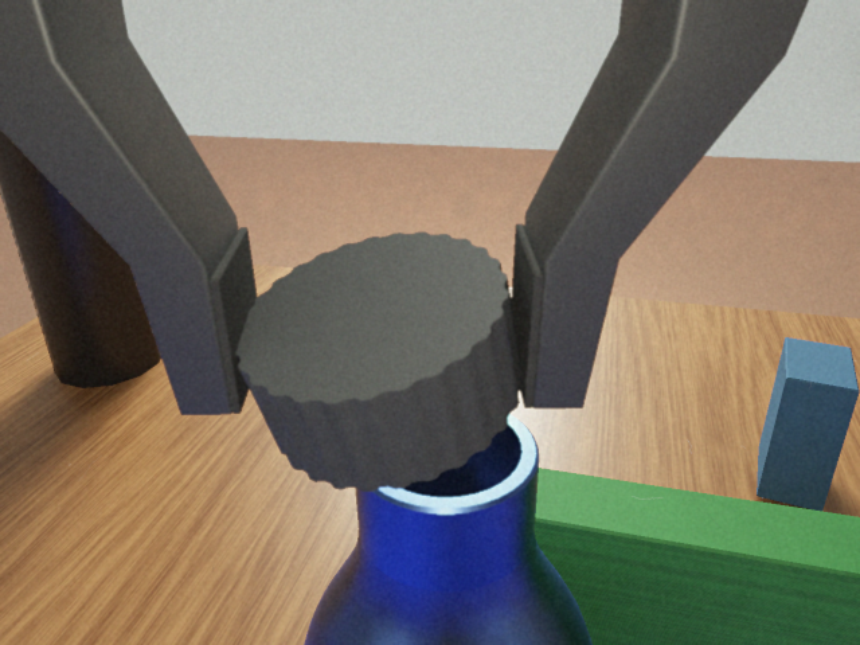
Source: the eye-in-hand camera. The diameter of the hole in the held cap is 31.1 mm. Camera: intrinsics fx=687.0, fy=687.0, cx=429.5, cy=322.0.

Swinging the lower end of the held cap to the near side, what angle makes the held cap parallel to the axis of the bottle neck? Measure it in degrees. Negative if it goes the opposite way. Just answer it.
10

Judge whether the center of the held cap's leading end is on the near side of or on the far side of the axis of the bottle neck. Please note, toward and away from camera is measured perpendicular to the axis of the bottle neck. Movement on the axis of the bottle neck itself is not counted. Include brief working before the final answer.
Lower end at [396, 389], bottle neck at [445, 446]
Gap along the axis ≈ 16.4 mm
Pushed straight on, it lands at [401, 482]
Its miss has a component of 34.7 px to the near side
Scale that way ≈ 4.06 px/mm
Offset = 34.7 / 4.06 = 8.5 mm
Answer: Near side

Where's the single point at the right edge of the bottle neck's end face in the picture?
[534, 443]

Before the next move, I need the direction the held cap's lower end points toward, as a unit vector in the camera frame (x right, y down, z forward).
[0.21, 0.78, 0.58]
